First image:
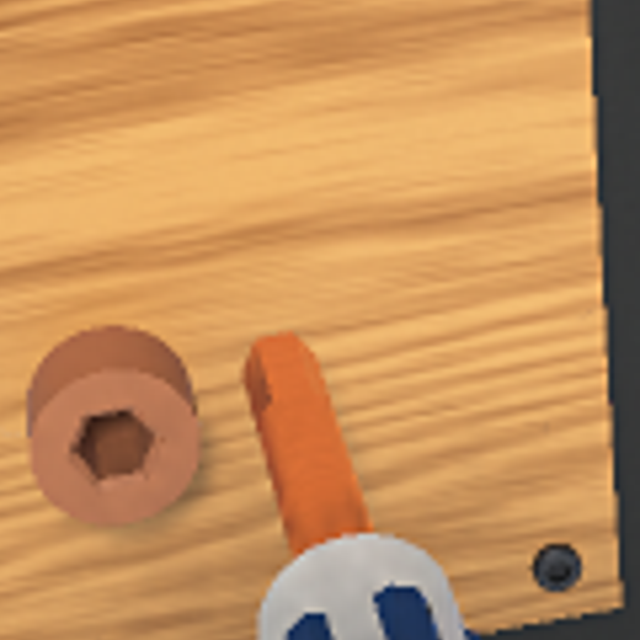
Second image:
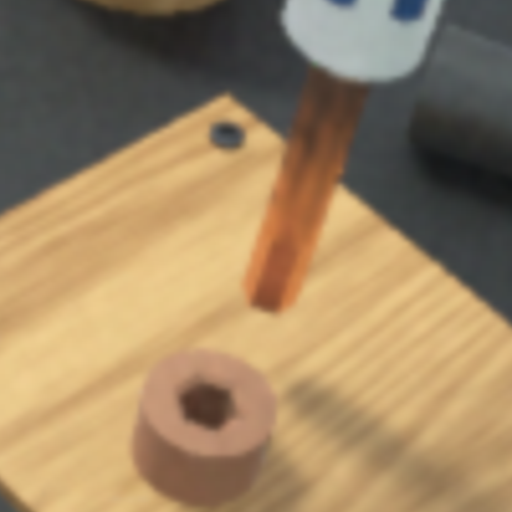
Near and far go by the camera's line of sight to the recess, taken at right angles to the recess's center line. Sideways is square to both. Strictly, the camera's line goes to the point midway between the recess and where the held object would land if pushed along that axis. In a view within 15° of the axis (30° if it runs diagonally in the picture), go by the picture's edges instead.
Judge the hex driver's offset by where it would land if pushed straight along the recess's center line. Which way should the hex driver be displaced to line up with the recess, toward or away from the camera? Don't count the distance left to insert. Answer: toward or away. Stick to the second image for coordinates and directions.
toward

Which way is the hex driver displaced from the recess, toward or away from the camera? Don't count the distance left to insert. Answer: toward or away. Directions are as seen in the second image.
away

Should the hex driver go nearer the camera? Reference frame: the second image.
Yes

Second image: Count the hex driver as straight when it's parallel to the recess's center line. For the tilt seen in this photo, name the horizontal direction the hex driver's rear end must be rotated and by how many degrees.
Left, 3°

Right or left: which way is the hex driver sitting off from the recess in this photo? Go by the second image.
right
